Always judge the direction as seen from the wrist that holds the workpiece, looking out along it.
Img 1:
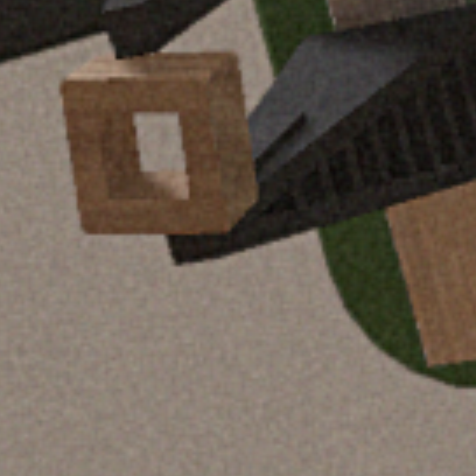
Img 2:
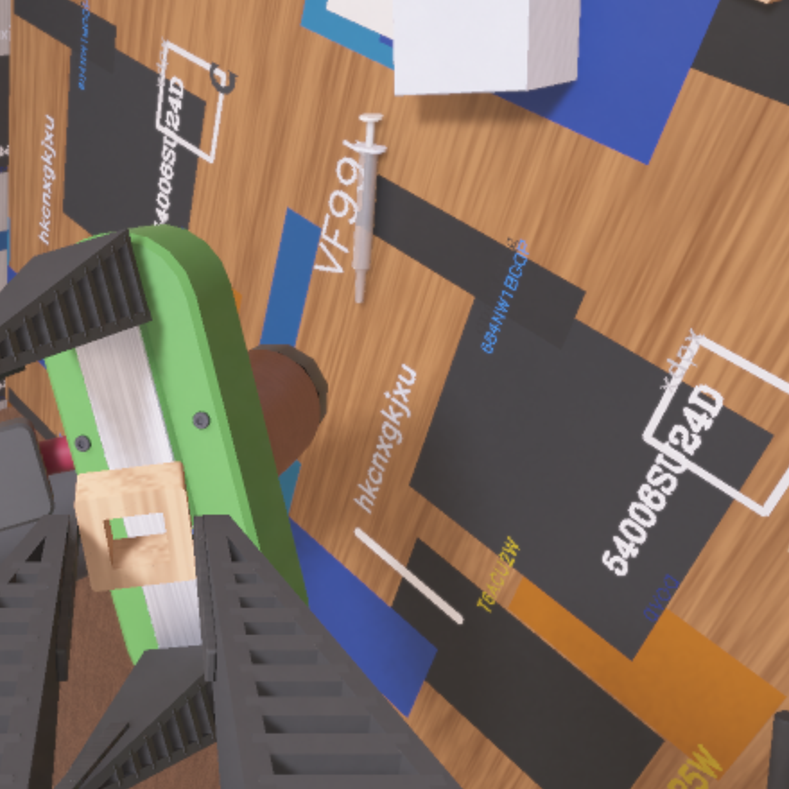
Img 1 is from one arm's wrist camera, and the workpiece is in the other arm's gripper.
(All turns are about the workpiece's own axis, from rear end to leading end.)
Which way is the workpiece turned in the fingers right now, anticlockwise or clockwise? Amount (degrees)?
8 deg anticlockwise
